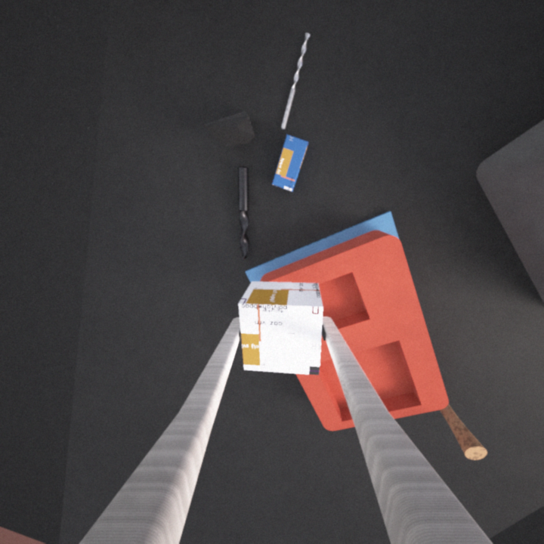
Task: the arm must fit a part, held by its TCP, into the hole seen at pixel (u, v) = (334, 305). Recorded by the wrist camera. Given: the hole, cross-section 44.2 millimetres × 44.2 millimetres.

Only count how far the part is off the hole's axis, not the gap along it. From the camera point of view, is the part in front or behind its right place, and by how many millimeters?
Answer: In front, 15.4 mm
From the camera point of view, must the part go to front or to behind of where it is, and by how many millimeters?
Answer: To behind, 15.4 mm
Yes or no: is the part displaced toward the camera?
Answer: Yes
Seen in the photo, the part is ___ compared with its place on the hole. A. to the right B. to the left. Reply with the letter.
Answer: B
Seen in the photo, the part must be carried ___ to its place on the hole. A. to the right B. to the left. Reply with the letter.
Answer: A
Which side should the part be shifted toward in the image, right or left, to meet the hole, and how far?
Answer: Right, 36.5 mm
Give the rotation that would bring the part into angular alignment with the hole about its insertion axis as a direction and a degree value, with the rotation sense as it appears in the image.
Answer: anticlockwise 24 deg
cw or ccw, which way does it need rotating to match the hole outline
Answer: ccw
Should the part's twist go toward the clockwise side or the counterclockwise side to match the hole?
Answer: counterclockwise
